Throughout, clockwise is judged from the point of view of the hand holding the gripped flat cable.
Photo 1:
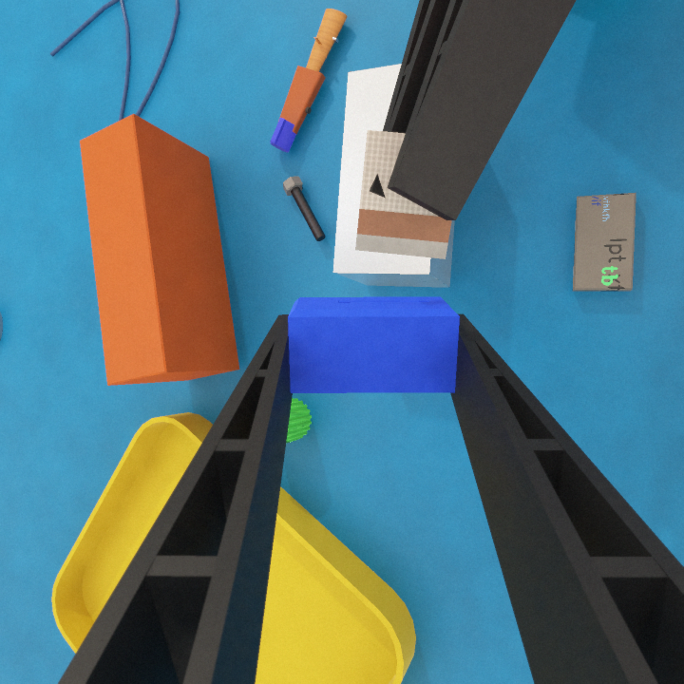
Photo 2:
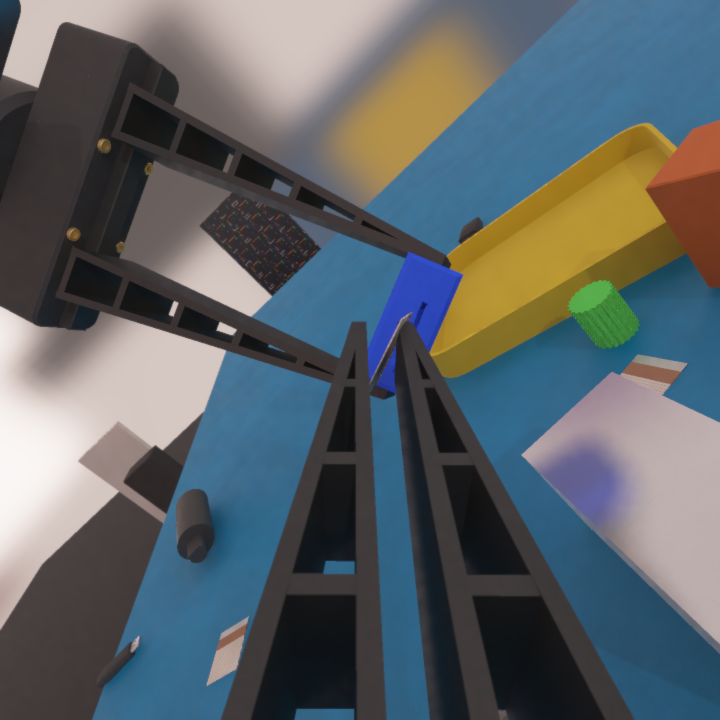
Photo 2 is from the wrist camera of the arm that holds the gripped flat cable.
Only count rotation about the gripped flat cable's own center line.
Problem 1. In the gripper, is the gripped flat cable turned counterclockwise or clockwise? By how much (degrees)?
25 degrees clockwise

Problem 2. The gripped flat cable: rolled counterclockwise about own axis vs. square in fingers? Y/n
No
